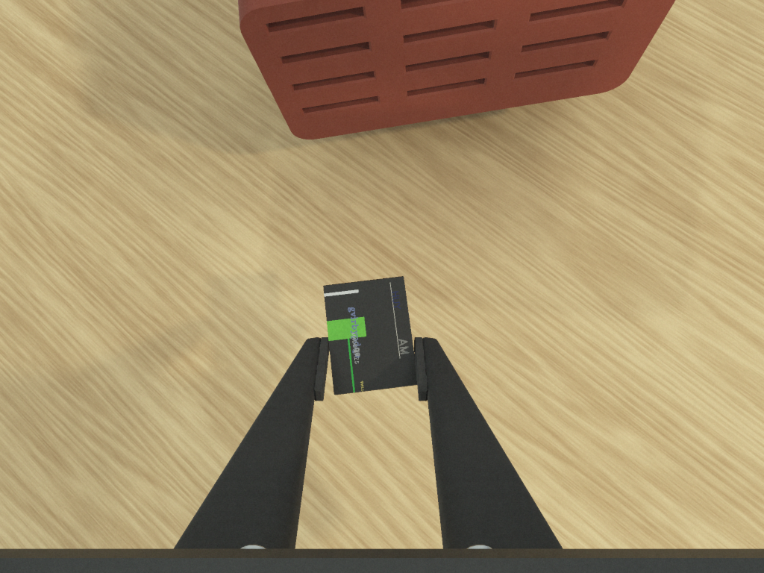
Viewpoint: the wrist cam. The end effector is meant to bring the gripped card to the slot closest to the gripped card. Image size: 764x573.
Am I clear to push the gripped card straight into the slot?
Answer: No. Turn the gripped card 5° counterclockwise, as seen from its tail end. Move the gripped card 0.0008 m left and 0.0023 m farther from the camera. Then push it straight in.
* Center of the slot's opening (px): (340, 106)
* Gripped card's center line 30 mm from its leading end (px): (375, 382)
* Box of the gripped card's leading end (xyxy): [323, 275, 403, 287]
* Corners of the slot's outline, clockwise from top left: (301, 109), (377, 96), (378, 102), (304, 114)
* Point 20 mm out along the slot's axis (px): (346, 161)
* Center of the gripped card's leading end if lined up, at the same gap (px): (361, 283)
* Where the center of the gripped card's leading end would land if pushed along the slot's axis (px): (342, 101)
